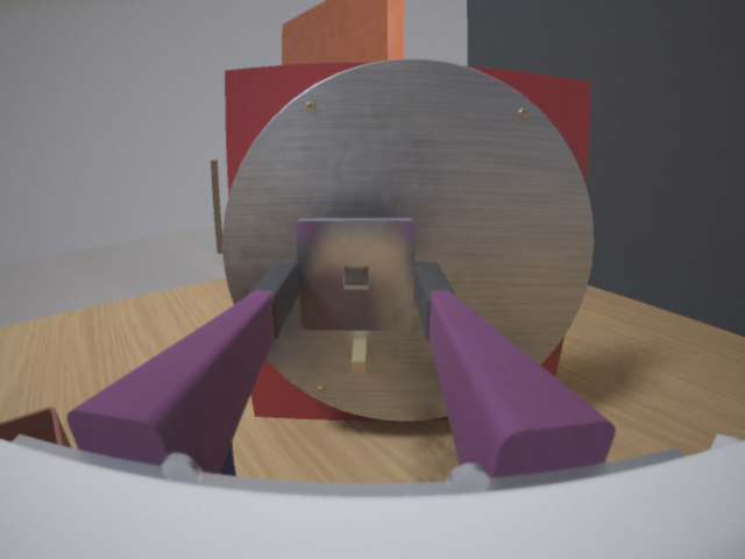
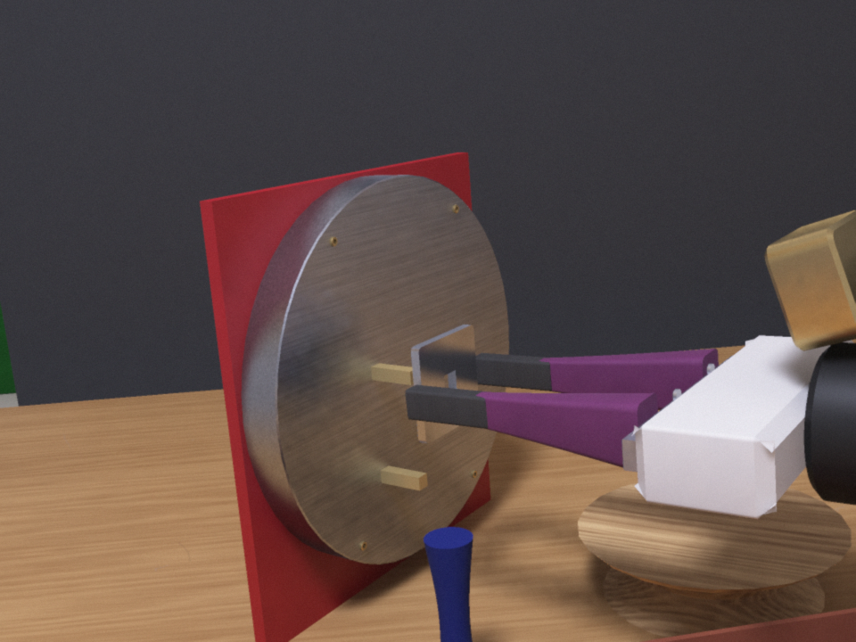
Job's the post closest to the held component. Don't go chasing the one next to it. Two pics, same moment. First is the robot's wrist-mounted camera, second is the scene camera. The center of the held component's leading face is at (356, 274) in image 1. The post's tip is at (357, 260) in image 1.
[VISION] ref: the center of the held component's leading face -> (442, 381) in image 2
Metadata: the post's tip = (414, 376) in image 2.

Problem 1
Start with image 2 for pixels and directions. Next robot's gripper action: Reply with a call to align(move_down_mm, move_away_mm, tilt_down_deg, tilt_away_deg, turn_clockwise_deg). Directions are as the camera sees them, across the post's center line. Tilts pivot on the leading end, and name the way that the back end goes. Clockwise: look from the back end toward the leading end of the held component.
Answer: align(-0.8, -0.3, 0, 0, 0)
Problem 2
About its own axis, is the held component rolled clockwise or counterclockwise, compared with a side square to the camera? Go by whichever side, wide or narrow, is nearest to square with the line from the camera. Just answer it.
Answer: counterclockwise
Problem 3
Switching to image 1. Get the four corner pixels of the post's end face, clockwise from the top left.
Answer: (349, 253), (365, 253), (365, 268), (350, 268)
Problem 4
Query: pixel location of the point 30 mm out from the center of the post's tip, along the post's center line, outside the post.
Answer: (354, 285)
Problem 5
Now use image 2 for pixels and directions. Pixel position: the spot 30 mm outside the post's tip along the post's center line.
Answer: (471, 383)
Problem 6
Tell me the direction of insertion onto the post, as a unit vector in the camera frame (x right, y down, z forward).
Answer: [-0.82, -0.07, 0.57]
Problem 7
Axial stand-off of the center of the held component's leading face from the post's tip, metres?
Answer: 0.0149 m
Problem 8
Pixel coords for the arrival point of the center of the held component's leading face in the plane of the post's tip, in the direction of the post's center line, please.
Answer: (414, 378)
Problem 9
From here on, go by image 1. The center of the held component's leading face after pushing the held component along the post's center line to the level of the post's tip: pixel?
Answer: (357, 262)
